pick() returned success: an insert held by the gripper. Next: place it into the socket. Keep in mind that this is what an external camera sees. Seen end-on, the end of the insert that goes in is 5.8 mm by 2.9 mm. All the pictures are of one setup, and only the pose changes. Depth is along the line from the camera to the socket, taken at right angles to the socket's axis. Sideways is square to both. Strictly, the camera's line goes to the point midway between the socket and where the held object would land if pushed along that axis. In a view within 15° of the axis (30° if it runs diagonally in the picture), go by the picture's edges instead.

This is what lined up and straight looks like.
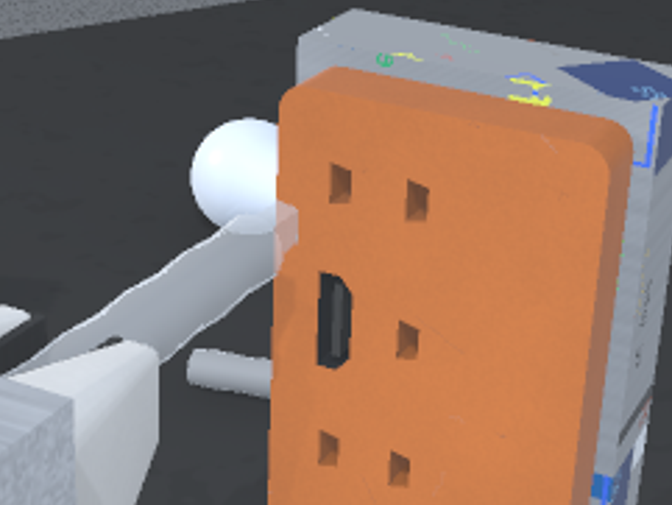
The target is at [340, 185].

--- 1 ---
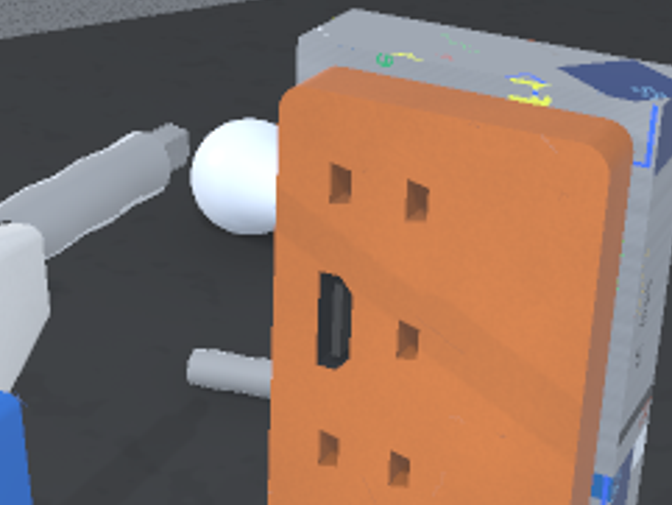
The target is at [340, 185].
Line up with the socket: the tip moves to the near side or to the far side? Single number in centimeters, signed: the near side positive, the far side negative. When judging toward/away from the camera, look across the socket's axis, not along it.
1.7
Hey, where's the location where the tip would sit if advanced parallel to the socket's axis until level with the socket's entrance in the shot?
[189, 138]
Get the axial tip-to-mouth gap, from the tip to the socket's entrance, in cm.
0.3 cm

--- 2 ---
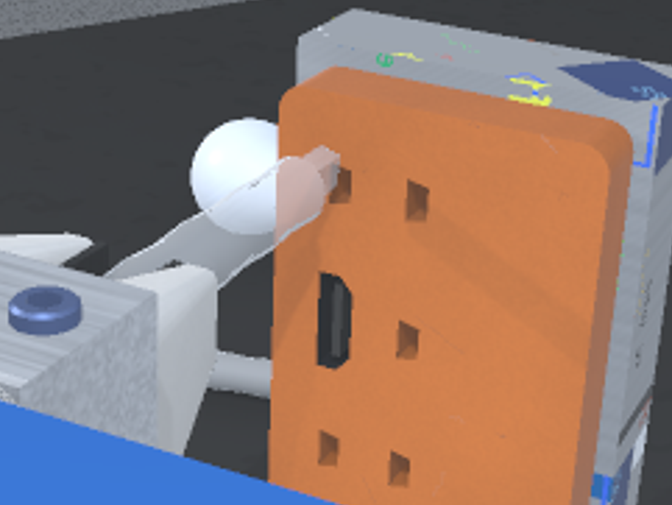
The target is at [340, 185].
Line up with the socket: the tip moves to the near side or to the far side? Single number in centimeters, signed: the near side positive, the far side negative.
-0.3
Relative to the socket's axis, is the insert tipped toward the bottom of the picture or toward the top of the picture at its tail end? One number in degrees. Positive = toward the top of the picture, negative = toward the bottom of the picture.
0
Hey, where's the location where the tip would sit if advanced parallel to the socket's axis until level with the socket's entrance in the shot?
[341, 158]
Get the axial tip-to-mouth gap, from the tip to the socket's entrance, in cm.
0.4 cm

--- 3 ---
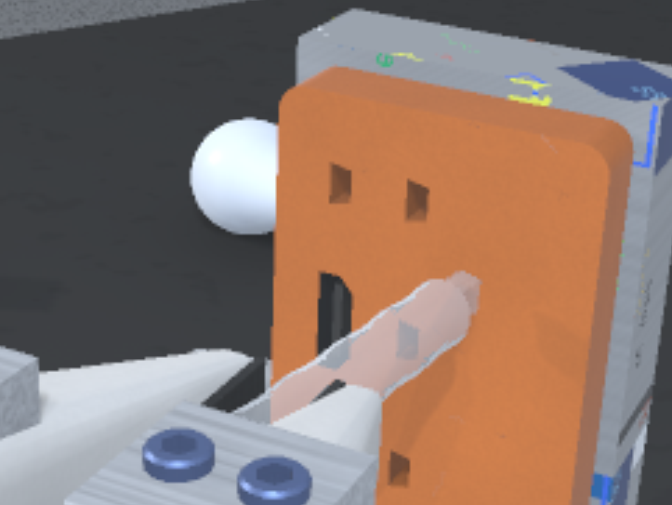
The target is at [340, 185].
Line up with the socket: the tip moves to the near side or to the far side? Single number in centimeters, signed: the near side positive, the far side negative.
-0.6
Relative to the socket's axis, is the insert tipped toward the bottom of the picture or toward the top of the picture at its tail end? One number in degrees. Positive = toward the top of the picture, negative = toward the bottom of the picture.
5
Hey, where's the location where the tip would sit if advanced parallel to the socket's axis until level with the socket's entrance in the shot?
[478, 283]
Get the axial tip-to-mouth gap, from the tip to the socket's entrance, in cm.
0.3 cm

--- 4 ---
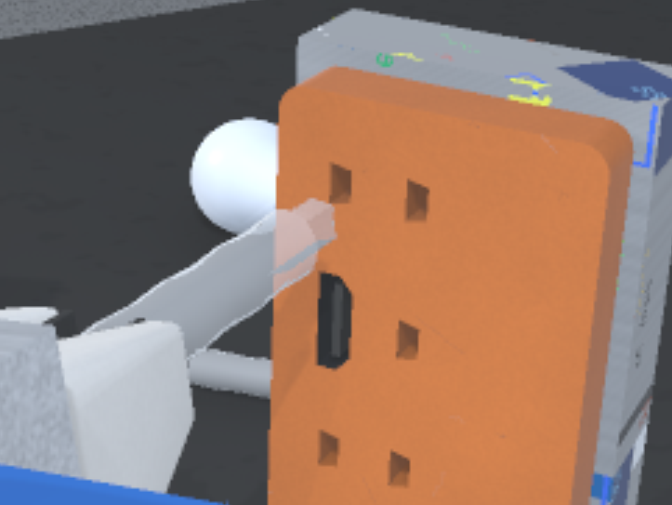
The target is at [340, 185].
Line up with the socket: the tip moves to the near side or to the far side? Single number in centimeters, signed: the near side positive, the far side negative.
-0.3
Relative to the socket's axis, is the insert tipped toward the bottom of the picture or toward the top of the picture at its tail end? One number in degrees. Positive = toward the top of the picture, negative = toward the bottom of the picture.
2
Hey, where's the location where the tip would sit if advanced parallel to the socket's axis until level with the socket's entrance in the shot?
[364, 189]
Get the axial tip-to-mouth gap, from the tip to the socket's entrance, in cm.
1.2 cm

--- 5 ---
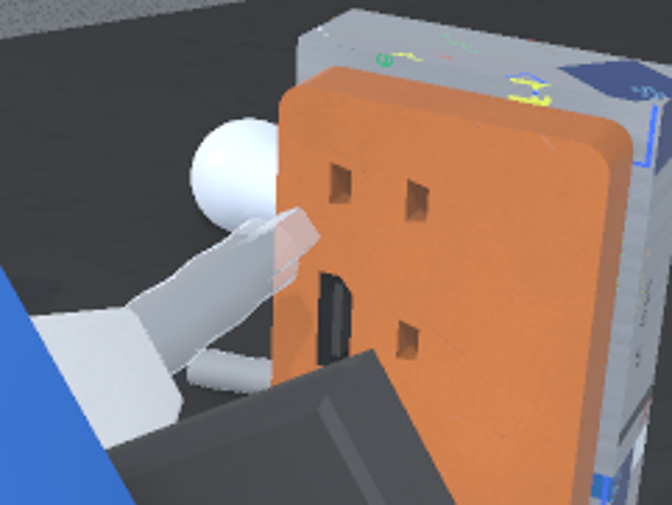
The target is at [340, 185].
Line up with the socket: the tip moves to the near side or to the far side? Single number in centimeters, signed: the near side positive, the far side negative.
-0.4
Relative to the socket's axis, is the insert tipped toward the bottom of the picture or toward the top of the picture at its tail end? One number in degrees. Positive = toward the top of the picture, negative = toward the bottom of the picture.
0
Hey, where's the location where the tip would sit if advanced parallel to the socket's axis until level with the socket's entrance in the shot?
[364, 181]
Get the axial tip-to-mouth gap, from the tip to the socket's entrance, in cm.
1.8 cm

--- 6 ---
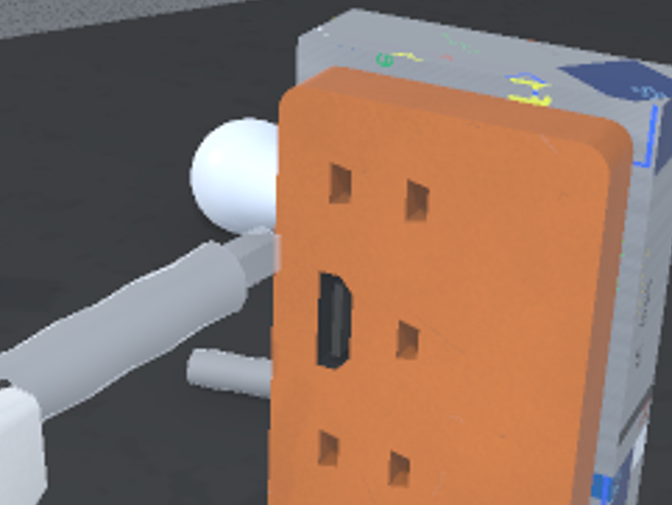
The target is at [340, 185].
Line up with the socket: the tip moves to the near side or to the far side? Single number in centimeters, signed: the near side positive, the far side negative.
-0.1
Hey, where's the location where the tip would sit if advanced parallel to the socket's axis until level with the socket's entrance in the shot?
[353, 188]
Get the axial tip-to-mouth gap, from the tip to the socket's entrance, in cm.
2.3 cm

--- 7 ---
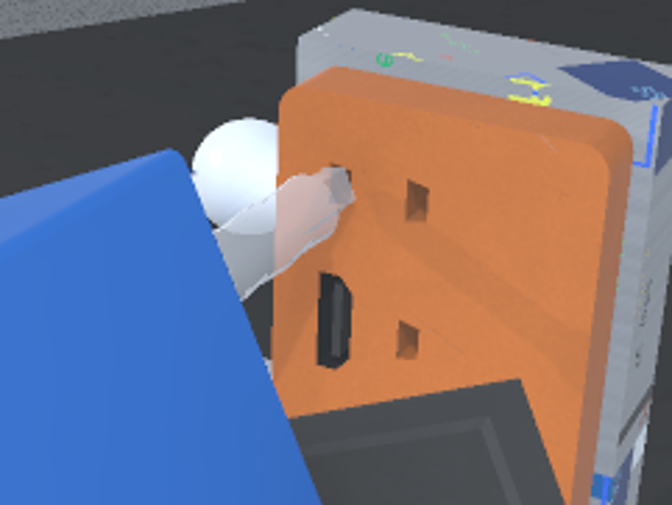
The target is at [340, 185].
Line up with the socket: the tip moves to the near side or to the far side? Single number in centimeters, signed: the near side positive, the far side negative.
-0.1
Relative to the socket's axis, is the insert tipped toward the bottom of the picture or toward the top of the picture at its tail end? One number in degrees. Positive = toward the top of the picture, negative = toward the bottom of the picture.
0
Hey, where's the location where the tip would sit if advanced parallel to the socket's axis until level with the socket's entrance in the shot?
[347, 181]
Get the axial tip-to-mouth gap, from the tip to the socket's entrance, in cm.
0.2 cm
